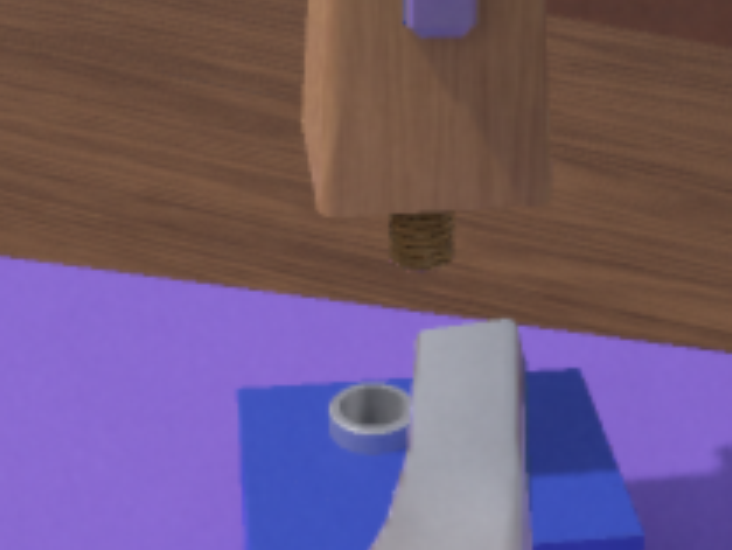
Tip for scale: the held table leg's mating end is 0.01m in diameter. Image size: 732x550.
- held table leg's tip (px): [421, 257]
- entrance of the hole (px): [373, 406]
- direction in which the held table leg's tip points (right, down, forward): [-0.03, 0.85, 0.53]
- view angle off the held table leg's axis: 60°
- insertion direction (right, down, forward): [-0.05, 0.84, 0.53]
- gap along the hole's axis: 28.1 mm
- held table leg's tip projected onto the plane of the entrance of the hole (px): [416, 409]
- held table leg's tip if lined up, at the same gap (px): [374, 253]
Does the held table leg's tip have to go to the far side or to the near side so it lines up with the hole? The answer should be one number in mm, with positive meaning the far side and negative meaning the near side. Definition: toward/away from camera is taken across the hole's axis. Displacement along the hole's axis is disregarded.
0.7
